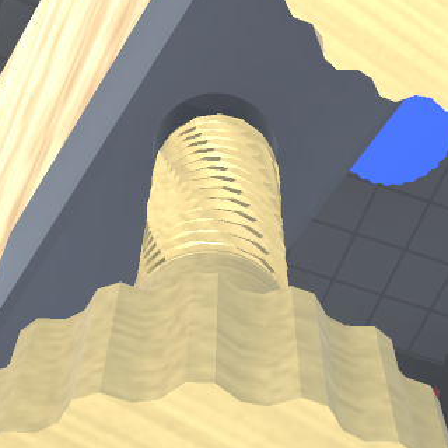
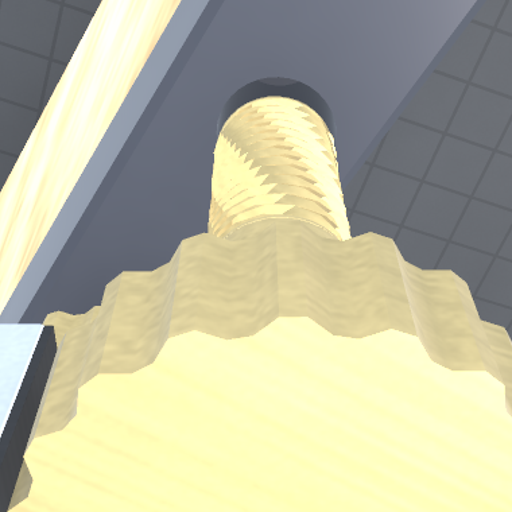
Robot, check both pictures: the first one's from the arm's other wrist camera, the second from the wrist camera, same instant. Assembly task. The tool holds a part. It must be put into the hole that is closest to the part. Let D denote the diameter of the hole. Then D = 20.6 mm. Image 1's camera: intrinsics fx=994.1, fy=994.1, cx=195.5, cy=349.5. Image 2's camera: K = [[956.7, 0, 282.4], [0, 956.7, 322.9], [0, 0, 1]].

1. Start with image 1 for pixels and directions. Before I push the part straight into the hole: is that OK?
Yes. It's lined up and straight, so slide it straight in.

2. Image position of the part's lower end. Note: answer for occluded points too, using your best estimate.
[216, 171]

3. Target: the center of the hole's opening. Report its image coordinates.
[214, 154]

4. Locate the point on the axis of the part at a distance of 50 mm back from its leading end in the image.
[209, 347]

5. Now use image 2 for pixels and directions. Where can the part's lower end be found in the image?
[274, 151]

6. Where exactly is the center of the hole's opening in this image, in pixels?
[276, 135]

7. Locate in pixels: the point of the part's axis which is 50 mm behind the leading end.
[280, 309]

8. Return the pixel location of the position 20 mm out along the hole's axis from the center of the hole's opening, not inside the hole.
[274, 187]

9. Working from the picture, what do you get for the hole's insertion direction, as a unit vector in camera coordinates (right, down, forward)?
[0.01, -0.56, 0.83]

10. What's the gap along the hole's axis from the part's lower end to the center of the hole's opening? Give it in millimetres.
7.1 mm

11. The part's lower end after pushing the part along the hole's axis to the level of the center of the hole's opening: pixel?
[275, 134]

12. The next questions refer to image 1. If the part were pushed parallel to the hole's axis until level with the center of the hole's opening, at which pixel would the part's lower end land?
[216, 155]
